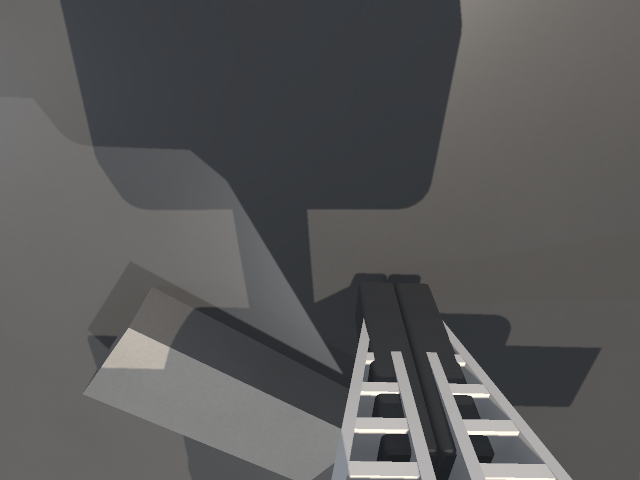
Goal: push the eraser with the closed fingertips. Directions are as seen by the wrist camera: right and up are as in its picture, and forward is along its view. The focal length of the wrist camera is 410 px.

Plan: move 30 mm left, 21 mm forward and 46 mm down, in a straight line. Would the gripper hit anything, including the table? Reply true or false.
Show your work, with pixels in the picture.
Path of the gripper's tip: (390, 301) to (262, 464)
Height above the table: 5 mm to 10 mm
After 23 mm, a finger hits the eraser at (299, 410).
Answer: true

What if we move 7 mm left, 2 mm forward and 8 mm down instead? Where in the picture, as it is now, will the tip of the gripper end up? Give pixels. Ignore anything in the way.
(357, 335)

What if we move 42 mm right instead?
(590, 301)
